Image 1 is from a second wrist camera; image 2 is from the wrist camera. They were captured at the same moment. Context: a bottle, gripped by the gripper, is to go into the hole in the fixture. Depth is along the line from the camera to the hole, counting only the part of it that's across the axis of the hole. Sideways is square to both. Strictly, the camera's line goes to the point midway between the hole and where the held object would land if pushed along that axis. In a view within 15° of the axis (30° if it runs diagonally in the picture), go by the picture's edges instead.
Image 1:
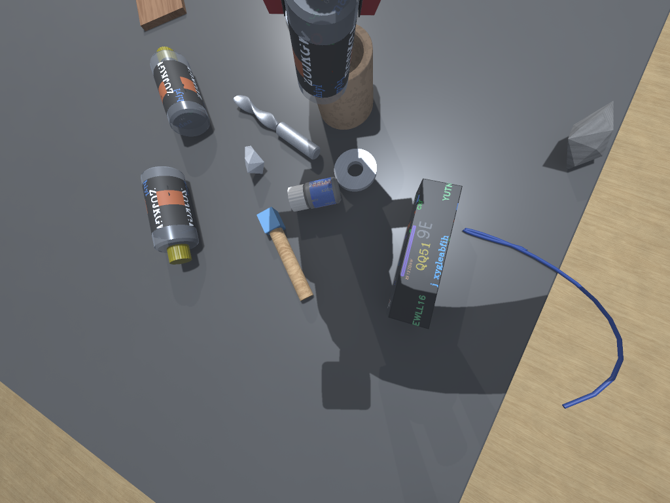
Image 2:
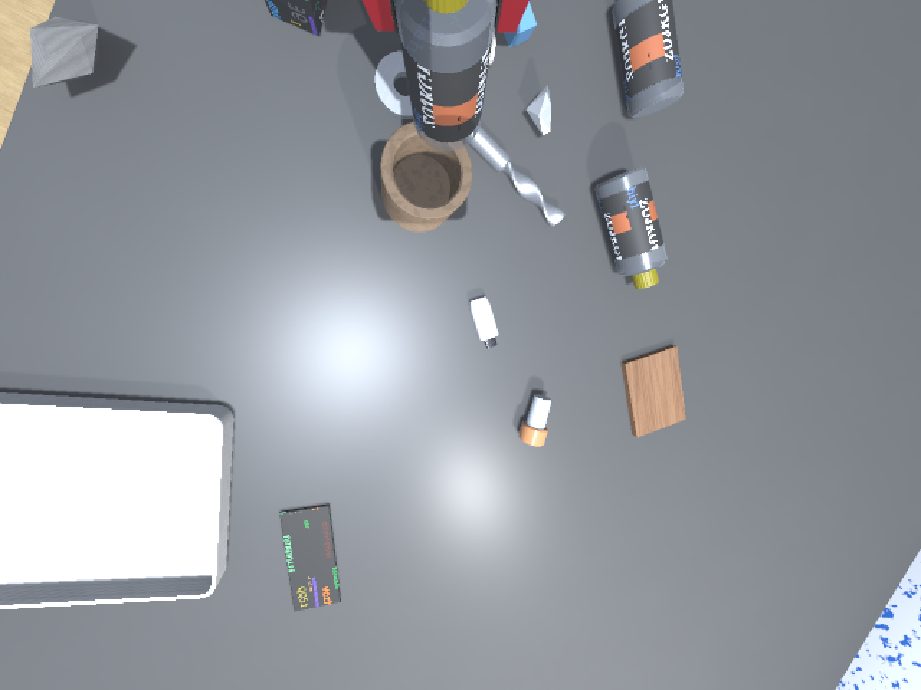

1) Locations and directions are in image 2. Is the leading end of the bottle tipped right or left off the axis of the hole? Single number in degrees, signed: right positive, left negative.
13

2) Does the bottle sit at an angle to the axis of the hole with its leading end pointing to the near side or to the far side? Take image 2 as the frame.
near side

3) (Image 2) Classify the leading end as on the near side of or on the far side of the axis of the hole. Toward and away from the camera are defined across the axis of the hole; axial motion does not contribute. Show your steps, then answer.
Image 2: leading end at (447, 120), hole at (427, 170)
Image 1: leading end at (322, 80), hole at (337, 52)
Let g be the gap along the axis, d the offset away from image 2's camera, and s the offset to the right in image 2
s ≈ -0.3 mm
In image 2 it looks 23.8 mm out along the axis: 0.3 g + 0.95 d = 23.8
In image 1 it looks -12.4 mm out along the axis: 0.7 g - 0.61 d + 0.36 s = -12.4
Solving: g = 3.3 mm, d = 24.0 mm
=> far side

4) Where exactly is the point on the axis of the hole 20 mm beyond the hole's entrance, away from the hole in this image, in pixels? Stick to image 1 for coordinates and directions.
(333, 22)

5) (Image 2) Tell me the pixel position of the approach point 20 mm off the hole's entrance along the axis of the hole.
(433, 156)

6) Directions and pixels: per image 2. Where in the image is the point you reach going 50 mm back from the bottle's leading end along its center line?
(446, 28)

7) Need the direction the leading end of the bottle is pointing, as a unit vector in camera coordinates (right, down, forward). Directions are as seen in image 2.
[-0.03, -0.03, 1.00]

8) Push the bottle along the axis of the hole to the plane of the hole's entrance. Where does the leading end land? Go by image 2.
(446, 123)

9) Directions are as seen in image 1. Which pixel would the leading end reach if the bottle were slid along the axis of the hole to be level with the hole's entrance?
(323, 84)

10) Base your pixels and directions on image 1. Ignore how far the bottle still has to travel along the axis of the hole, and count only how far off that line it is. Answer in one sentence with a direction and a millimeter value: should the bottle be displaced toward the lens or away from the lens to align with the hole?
It should be displaced 20.2 mm away from the lens.

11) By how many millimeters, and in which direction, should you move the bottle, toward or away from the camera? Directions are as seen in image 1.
20.2 mm away from the camera

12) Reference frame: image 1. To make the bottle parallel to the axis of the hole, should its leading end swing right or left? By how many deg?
right, 9 deg
